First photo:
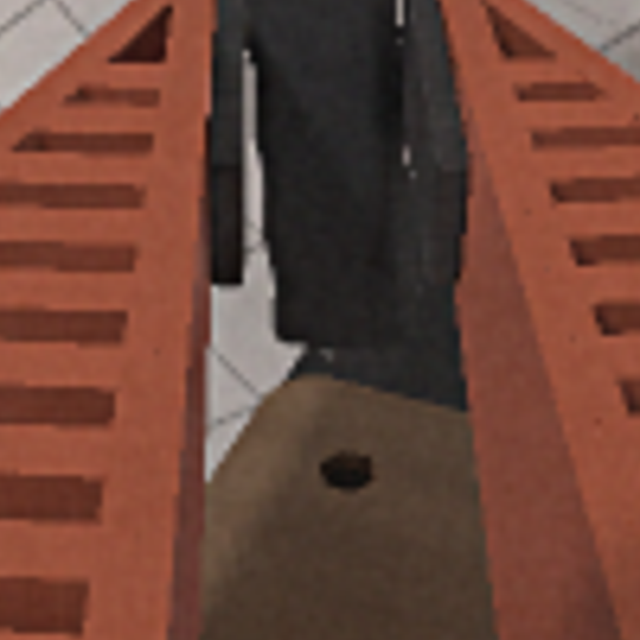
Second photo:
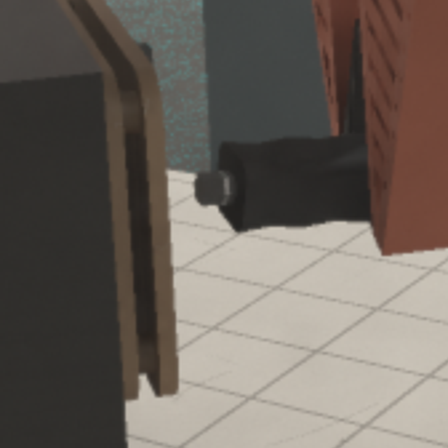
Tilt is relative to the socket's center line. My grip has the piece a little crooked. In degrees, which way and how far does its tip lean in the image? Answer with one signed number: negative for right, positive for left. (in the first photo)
-5.6°
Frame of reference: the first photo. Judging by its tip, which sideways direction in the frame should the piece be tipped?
Left
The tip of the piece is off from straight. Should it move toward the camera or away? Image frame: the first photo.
away
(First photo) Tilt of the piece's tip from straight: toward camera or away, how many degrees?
Toward, 7.2°
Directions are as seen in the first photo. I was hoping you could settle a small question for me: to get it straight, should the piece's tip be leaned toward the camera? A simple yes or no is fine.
No
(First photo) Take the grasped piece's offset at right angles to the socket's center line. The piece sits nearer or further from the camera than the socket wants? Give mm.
Further, 2 mm.
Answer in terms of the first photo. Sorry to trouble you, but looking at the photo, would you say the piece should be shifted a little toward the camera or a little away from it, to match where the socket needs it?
toward
